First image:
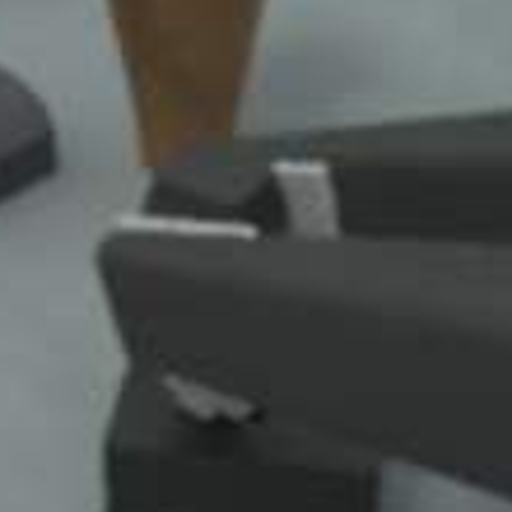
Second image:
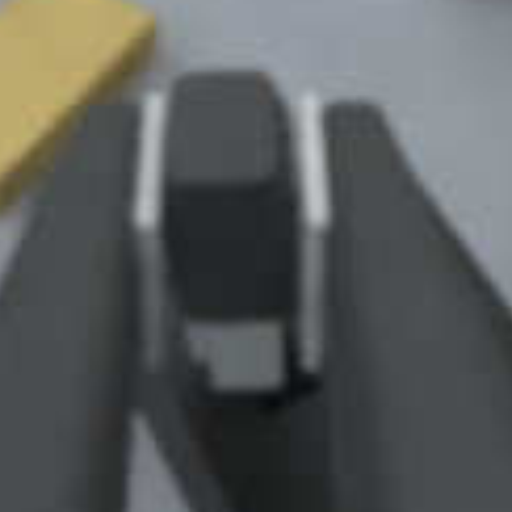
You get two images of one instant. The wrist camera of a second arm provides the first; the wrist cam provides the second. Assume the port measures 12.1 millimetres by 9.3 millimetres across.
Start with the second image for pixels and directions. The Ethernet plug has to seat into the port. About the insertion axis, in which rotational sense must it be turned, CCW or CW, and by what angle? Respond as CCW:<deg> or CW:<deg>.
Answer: CCW:26

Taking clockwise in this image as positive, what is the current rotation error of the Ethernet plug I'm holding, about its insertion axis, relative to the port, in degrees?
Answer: +26°

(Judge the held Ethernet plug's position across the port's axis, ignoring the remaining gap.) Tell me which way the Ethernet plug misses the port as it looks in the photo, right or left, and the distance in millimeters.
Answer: Left, 2.2 millimeters

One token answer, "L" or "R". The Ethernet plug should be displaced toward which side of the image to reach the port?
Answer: R

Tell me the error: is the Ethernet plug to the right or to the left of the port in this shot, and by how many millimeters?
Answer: To the left, 2.2 millimeters

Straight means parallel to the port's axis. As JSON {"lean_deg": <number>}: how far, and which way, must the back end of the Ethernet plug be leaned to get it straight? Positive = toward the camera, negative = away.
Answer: {"lean_deg": -3}

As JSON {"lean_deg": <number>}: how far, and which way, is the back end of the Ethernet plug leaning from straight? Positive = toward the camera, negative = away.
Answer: {"lean_deg": 3}

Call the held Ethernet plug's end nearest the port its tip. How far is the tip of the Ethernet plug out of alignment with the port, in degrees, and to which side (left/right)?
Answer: 5 degrees, right
